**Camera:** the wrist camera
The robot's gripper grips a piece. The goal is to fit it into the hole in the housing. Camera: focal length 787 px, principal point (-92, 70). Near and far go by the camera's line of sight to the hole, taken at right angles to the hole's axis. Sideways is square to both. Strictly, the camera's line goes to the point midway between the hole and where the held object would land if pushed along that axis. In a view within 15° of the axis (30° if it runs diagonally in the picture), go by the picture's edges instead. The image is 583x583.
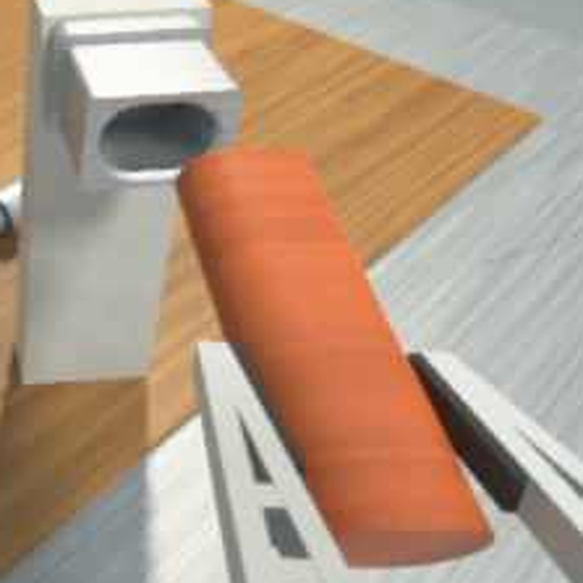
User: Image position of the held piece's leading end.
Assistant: (241, 177)
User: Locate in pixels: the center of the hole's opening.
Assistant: (158, 141)
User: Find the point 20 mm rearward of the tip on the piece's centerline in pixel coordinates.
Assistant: (290, 297)
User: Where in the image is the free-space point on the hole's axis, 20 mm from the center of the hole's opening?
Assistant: (200, 219)
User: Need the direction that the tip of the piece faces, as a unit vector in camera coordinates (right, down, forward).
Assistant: [-0.02, -0.70, 0.71]
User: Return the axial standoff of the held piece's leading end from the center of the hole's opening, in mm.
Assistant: 17.7 mm
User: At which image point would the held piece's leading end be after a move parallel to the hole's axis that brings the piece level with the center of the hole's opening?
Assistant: (199, 112)
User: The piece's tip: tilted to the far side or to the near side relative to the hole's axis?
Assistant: Near side
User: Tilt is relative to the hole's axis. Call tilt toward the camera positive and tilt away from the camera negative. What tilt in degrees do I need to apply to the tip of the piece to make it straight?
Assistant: -11°
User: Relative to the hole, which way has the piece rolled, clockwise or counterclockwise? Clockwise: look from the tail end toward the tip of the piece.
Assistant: Clockwise
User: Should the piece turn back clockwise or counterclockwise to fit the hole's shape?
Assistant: counterclockwise
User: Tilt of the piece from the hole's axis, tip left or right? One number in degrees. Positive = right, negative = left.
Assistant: 8
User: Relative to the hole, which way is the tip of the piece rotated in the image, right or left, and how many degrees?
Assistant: Right, 8 degrees
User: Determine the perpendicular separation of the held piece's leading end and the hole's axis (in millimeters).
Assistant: 8.5 mm
